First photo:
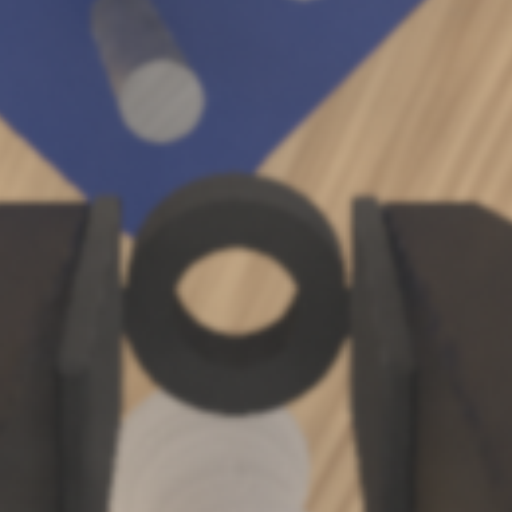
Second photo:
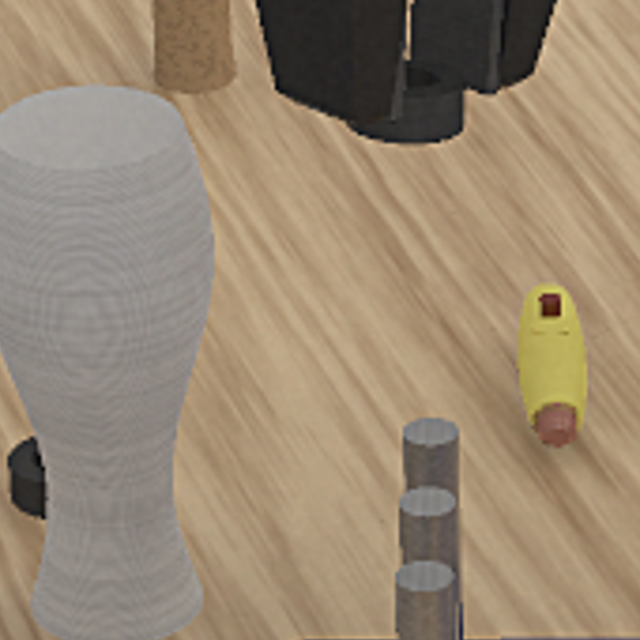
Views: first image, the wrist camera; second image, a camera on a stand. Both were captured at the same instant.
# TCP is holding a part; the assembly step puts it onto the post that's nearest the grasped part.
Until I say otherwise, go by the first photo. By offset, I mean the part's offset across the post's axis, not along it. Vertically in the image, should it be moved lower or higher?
Higher
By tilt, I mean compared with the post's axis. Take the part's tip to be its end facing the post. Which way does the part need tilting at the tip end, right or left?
Left
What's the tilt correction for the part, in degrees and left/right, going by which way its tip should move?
7.8° left
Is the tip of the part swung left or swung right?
It's swung right.
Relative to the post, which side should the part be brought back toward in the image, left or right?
Left
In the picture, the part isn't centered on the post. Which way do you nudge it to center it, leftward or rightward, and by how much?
Leftward, 1 mm
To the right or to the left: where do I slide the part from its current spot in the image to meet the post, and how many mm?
To the left, 1 mm
